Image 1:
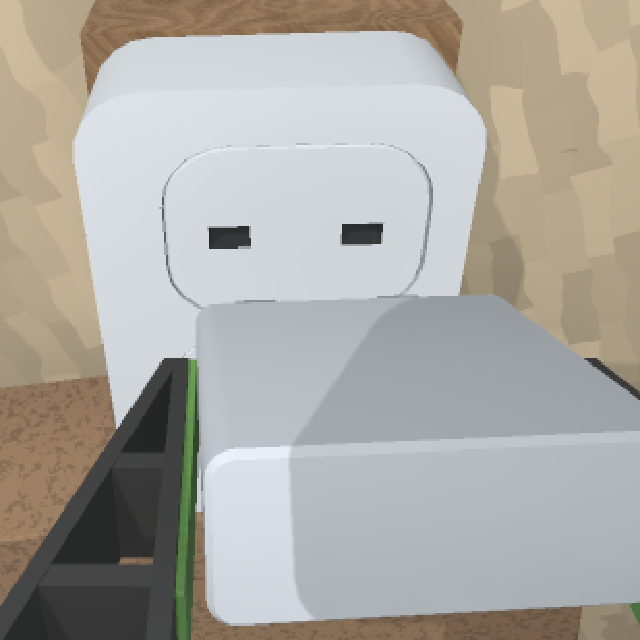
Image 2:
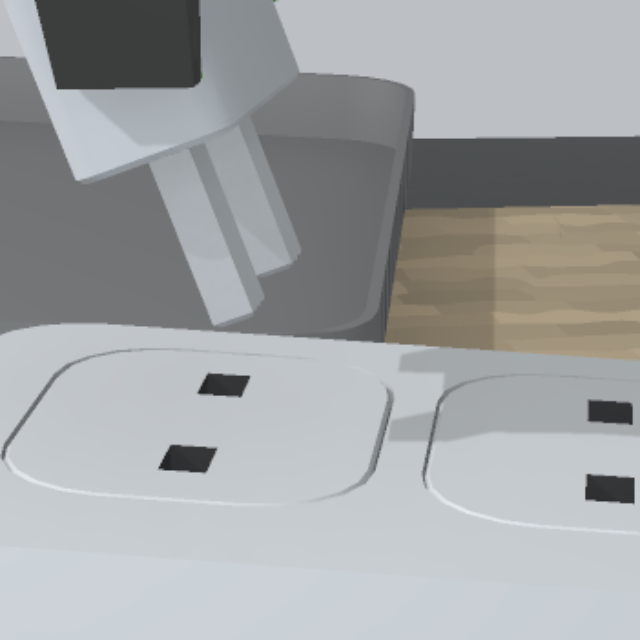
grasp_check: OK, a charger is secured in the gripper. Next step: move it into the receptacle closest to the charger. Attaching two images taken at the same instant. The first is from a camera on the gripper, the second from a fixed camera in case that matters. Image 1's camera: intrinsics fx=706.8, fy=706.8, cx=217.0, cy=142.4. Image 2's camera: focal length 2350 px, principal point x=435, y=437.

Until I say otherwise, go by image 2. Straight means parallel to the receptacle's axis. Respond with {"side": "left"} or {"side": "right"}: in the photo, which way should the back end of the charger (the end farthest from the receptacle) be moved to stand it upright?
{"side": "right"}
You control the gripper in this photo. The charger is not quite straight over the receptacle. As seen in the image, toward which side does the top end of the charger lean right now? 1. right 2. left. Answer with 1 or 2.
2
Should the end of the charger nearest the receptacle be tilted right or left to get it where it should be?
left
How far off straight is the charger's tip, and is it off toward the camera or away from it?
8°, toward the camera
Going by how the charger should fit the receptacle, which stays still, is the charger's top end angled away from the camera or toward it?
The top end is angled 8 degrees away from the camera.
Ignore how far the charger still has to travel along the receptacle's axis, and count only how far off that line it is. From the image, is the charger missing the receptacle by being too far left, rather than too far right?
No
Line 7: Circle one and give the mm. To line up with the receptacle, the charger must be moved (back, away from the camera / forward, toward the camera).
Forward, toward the camera, 3.0 mm
